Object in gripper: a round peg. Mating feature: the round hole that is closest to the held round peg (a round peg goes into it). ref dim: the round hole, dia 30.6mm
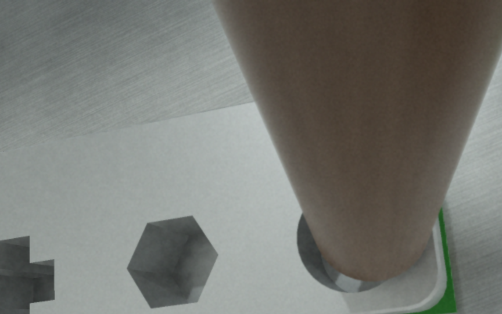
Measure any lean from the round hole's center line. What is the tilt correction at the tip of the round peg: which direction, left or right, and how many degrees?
Right, 10°

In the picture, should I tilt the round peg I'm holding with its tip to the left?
No

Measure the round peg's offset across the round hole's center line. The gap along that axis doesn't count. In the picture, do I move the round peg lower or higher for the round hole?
Move it lower in the picture.

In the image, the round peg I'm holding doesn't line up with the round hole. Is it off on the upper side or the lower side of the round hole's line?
upper

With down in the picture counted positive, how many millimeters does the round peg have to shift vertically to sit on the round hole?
2 mm

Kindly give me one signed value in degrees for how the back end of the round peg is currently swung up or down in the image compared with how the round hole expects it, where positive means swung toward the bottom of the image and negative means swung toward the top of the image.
-6°

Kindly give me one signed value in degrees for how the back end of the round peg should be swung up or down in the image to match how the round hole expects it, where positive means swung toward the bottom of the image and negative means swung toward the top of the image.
+6°

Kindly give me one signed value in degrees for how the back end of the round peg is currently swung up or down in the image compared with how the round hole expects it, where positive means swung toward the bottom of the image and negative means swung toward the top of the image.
-6°

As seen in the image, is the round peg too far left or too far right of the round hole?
Too far right
